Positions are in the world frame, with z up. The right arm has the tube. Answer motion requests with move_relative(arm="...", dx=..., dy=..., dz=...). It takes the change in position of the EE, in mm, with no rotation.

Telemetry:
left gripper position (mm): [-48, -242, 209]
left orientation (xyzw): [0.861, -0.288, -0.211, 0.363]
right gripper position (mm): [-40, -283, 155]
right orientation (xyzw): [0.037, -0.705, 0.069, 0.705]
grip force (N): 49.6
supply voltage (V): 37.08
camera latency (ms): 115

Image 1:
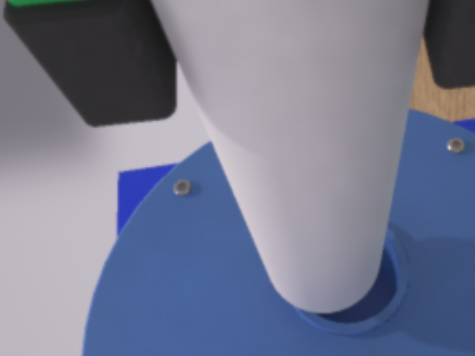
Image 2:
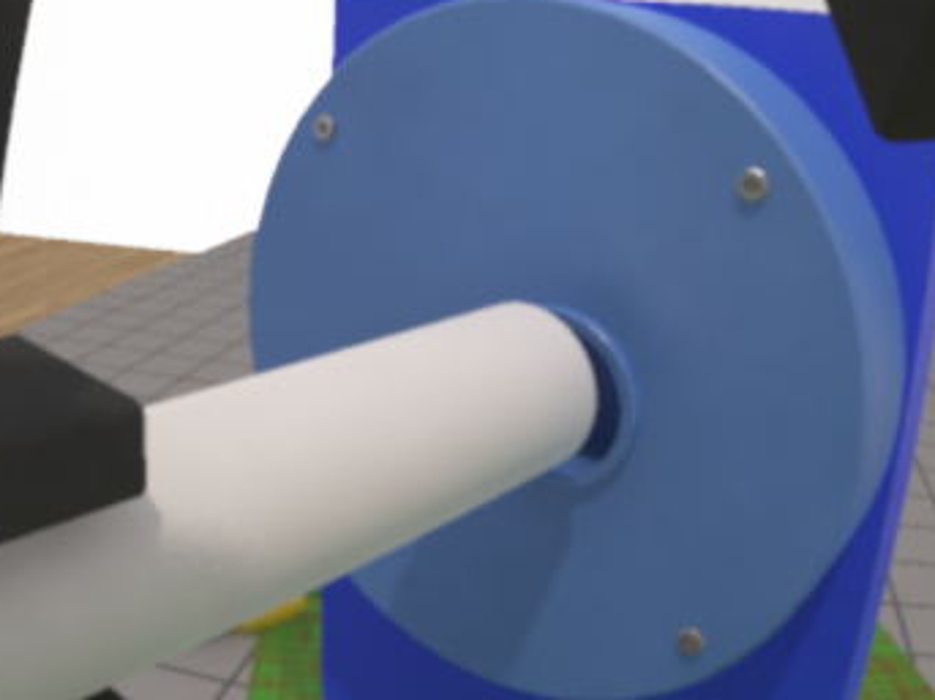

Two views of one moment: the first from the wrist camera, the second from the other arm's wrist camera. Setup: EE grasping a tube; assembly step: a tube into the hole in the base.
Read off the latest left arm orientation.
[0.861, -0.288, -0.211, 0.363]
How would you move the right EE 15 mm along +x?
move_relative(arm="right", dx=15, dy=0, dz=0)
